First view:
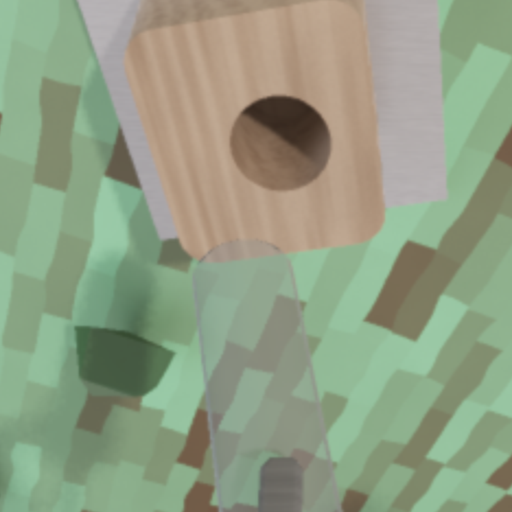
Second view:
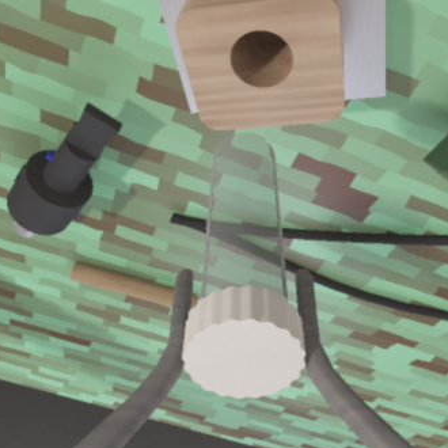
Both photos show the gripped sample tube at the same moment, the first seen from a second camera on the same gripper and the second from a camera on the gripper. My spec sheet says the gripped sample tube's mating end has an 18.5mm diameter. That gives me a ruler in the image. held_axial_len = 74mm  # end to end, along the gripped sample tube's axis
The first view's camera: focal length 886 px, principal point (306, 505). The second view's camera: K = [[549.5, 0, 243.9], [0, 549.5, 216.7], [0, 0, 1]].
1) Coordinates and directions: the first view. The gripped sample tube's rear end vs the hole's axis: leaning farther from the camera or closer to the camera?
farther
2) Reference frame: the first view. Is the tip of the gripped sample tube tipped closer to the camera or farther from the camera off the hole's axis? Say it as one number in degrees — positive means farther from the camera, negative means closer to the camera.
-6
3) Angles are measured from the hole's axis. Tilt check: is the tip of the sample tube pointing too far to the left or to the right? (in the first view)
left
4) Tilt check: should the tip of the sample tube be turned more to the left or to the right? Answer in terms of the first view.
right
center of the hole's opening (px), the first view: (280, 145)
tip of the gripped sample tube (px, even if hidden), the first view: (242, 275)
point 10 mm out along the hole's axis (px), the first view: (279, 170)
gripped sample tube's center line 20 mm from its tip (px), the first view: (255, 357)
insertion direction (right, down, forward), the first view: [0.01, -0.78, 0.63]
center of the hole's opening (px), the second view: (261, 60)
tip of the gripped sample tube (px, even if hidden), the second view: (244, 158)
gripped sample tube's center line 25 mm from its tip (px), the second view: (244, 207)
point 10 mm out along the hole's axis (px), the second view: (258, 75)
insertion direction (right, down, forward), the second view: [0.11, -0.71, 0.69]
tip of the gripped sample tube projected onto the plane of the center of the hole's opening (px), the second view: (259, 74)
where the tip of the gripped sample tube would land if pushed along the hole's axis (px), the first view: (254, 141)
